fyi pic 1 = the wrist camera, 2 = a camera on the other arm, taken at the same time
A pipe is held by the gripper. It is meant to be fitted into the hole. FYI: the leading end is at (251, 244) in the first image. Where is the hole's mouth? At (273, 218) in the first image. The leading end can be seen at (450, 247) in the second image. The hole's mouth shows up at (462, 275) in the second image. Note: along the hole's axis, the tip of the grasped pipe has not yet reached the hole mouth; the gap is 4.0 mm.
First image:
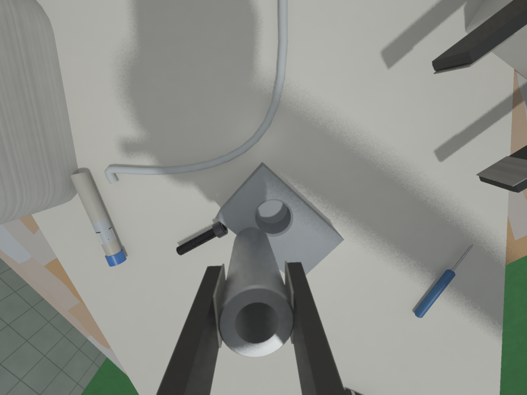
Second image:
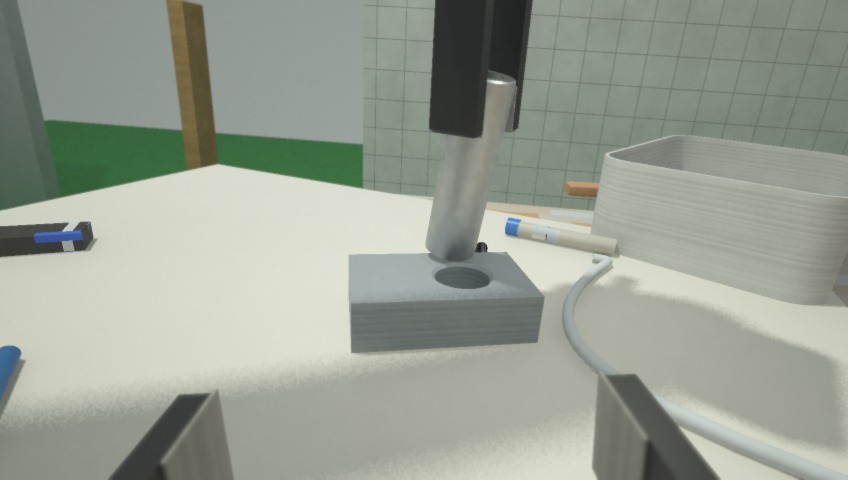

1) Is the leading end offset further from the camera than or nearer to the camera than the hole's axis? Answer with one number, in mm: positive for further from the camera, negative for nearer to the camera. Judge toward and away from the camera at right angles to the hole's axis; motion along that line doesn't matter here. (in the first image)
17.8
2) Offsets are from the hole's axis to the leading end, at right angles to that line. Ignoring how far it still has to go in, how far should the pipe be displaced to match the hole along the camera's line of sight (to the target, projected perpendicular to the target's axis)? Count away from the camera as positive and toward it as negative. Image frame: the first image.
-17.8 mm
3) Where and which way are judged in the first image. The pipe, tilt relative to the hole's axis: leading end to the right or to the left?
left
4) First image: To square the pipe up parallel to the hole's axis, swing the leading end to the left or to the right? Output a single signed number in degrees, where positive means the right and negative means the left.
4
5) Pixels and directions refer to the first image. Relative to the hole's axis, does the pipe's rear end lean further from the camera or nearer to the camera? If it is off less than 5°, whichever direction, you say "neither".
nearer
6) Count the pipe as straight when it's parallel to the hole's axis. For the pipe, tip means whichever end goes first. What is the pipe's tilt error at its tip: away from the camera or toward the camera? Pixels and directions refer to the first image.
The tip is off by 10° away from the camera.
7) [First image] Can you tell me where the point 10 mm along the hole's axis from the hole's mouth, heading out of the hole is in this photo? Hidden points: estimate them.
(274, 223)
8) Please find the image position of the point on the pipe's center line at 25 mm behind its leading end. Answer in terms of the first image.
(252, 257)
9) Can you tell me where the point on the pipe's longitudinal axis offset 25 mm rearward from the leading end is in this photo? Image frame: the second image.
(459, 202)
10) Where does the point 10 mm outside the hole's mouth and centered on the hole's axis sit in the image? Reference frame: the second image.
(464, 254)
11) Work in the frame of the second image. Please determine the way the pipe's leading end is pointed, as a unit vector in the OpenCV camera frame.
[-0.17, 0.86, 0.48]
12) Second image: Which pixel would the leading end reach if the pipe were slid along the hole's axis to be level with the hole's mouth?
(449, 254)
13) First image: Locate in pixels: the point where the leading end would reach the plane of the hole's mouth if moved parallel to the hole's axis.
(251, 242)
